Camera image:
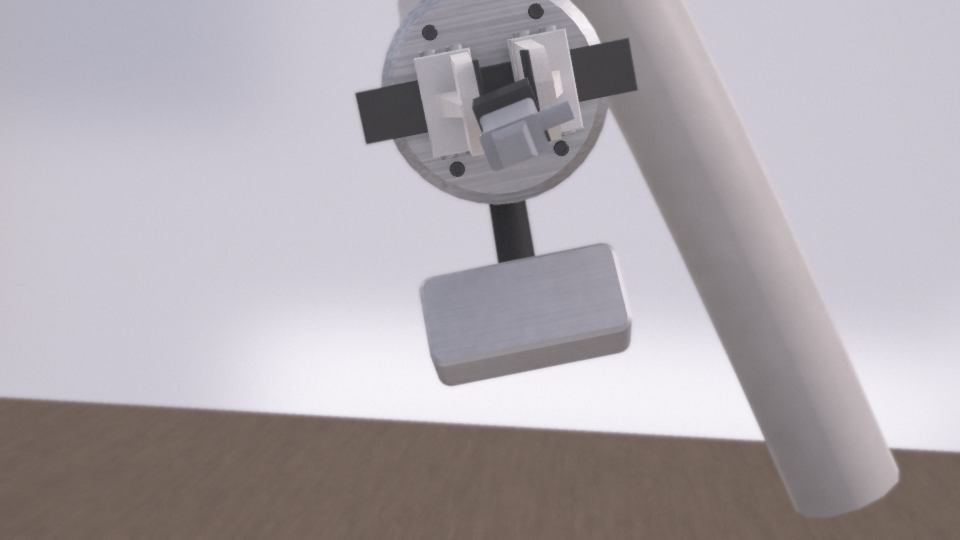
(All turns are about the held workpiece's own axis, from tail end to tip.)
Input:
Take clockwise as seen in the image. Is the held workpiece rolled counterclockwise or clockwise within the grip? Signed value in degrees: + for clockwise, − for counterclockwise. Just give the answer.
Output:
-11
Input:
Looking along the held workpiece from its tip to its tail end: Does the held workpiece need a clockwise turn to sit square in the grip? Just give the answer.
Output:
yes
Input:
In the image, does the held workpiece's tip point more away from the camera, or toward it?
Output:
toward
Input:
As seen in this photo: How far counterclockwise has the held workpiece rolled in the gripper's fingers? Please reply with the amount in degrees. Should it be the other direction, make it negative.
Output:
11
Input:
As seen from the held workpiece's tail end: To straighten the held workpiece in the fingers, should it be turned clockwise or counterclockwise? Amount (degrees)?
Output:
counterclockwise, 11 deg
